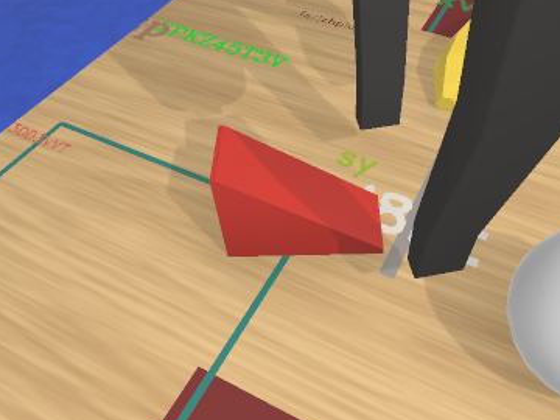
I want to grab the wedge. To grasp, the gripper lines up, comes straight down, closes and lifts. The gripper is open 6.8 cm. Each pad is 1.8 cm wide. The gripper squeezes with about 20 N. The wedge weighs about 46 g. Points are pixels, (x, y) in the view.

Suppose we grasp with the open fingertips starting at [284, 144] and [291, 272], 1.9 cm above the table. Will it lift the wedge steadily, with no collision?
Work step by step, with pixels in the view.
Way in: clear.
The fingers overlap it by 1.9 cm from their tips.
Width at the pads: 3.0 cm
Once gripped, the pads press on it head-on.
Weight: about 46 g
Center of mass: [281, 203], 0.2 cm horizontally from the middle of where it's gripped
The pads can hold that.
Answer: Yes
